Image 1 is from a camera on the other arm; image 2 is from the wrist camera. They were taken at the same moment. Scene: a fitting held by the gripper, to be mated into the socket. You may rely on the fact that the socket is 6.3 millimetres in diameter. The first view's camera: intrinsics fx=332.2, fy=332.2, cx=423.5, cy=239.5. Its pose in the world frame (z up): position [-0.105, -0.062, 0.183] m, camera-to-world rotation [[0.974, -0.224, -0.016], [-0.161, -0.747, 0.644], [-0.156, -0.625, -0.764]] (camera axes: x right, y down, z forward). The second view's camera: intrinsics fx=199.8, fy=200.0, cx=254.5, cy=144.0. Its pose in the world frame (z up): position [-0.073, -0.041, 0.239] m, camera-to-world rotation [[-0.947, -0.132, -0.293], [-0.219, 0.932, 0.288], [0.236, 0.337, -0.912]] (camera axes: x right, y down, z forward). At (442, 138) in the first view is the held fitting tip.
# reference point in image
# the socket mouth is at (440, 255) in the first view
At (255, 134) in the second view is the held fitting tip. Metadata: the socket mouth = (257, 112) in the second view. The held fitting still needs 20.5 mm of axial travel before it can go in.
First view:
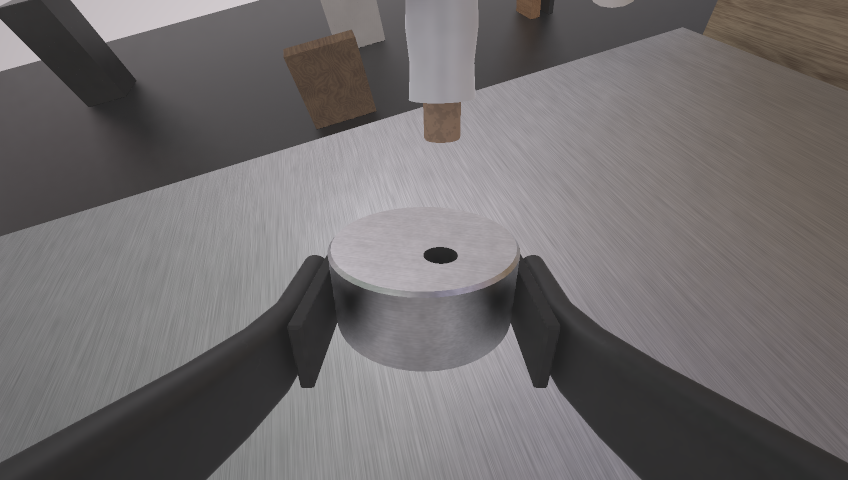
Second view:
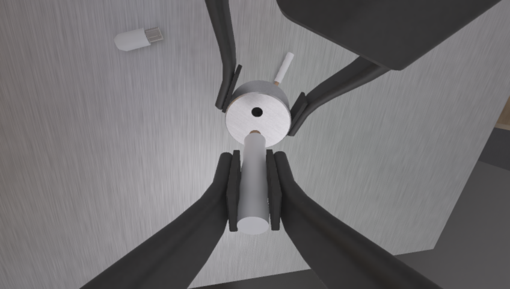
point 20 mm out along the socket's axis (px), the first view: (443, 141)
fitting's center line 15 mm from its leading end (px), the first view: (441, 22)
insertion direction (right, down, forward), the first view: [0.00, 0.90, 0.44]
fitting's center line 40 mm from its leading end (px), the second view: (253, 208)
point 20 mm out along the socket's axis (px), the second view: (254, 134)
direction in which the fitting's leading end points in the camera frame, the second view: [0.01, -0.59, 0.80]
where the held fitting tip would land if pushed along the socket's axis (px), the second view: (257, 112)
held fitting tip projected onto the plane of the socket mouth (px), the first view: (439, 255)
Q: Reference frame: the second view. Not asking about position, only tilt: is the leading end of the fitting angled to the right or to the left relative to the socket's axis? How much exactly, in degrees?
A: left, 3 degrees
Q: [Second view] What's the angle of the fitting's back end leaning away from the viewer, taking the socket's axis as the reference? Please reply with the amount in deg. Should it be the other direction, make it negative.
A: -3
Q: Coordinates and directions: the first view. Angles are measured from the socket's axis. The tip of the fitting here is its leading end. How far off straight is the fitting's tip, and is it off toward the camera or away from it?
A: 4°, away from the camera
